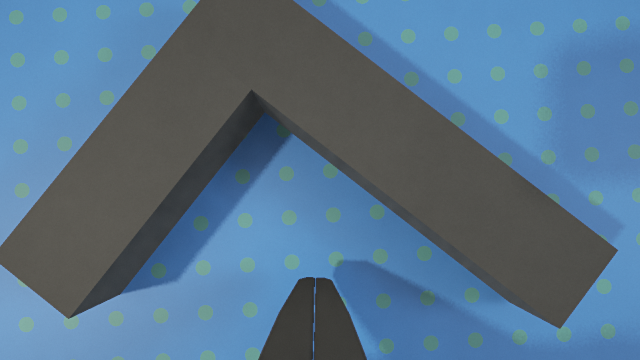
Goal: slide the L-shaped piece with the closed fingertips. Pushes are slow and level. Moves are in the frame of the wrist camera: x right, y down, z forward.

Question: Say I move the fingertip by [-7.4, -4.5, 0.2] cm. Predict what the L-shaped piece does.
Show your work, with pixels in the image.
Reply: The push goes from [315, 283] to [69, 131].
In the image, it goes mostly left.
The center of mass is at [296, 157].
The push's line passes below the center of mass.
Pushing left, below the center of mass, turns it clockwise.
Answer: It slides, and turns clockwise by about 25° (seen from above).

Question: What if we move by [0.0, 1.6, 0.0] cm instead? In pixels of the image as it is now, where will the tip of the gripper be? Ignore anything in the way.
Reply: [315, 337]
